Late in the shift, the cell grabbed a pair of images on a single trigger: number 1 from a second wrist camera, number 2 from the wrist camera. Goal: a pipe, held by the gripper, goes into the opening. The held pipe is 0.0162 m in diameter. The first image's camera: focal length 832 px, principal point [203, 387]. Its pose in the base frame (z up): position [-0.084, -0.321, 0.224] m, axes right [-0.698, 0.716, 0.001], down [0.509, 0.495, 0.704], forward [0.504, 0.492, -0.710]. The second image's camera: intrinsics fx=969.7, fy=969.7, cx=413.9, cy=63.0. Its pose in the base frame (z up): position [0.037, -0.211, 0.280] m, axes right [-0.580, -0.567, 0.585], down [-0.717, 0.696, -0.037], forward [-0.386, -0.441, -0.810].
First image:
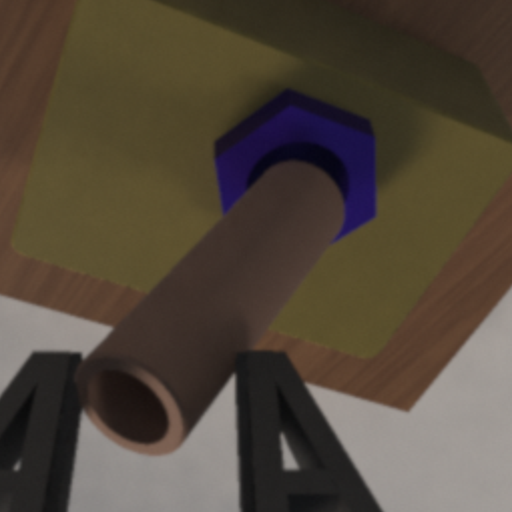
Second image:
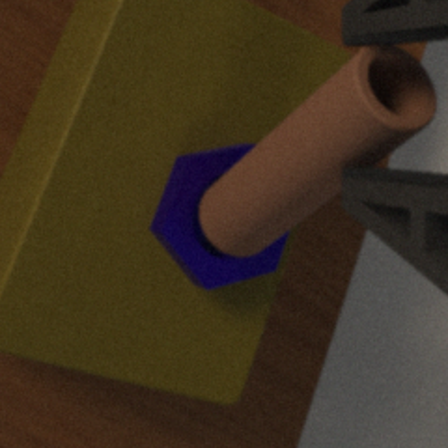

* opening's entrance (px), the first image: [297, 189]
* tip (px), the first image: [299, 206]
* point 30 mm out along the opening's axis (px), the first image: [313, 297]
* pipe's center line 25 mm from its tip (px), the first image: [237, 279]
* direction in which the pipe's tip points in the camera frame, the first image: [0.45, -0.59, 0.68]
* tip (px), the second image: [237, 217]
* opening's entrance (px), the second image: [233, 215]
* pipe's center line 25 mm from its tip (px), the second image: [298, 166]
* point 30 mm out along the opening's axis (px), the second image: [306, 230]
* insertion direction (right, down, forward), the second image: [-0.59, 0.04, 0.81]
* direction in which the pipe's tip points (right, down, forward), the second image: [-0.57, 0.48, 0.67]
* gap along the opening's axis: 3.8 mm
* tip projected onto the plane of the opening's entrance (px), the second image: [229, 216]
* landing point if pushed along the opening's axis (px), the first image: [297, 194]
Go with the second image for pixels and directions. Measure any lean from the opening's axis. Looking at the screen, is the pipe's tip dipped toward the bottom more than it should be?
Yes
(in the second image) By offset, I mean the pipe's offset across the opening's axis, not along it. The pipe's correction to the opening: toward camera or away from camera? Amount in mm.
Away from camera, 1.0 mm.
